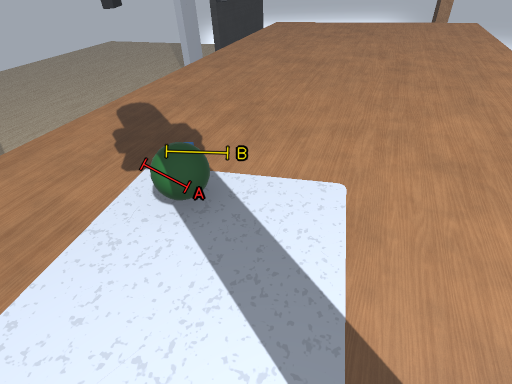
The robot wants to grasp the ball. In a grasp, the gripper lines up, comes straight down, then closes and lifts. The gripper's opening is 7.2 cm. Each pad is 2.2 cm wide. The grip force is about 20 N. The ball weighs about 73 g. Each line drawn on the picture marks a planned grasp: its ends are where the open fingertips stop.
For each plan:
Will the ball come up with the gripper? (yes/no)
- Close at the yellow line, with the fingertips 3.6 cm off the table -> no
